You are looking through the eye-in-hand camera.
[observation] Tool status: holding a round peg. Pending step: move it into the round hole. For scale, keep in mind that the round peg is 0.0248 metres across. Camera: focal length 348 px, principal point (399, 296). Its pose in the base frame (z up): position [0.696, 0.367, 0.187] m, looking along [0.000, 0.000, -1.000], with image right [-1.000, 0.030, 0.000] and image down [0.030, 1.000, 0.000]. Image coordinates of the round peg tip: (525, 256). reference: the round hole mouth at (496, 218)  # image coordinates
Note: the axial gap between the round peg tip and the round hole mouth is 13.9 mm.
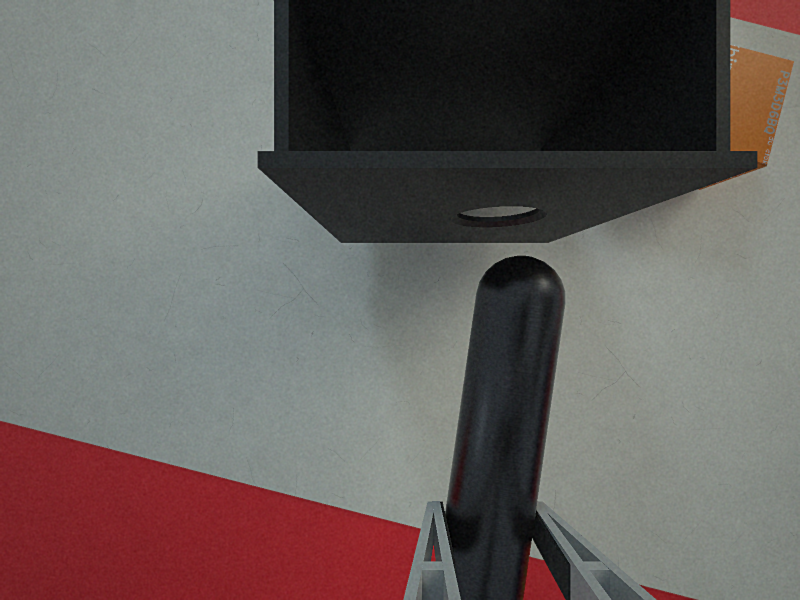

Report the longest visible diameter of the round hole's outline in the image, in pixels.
83 px

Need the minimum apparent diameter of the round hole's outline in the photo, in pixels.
17 px

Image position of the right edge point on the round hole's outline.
(539, 215)

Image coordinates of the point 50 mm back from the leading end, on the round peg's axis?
(500, 426)

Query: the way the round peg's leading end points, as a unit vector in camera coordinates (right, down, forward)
[0.14, -0.99, 0.00]

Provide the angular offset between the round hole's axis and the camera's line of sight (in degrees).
78°

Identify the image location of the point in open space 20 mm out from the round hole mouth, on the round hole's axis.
(496, 279)

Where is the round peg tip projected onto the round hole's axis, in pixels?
(496, 260)

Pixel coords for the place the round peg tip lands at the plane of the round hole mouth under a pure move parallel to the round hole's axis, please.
(525, 209)

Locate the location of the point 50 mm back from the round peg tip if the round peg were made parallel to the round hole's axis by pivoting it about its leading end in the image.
(525, 427)

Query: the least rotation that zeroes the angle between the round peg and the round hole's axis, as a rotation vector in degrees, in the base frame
[0, 0, 8]

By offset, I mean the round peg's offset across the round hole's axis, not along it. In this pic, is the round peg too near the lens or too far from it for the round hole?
Too near

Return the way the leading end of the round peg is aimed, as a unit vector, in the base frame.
[-0.17, -0.99, 0.00]

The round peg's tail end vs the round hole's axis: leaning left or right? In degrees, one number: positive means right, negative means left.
-8

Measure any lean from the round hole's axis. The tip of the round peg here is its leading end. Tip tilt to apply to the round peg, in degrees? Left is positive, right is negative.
+8°

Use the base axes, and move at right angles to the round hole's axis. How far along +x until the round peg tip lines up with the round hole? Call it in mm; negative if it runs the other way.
+5.0
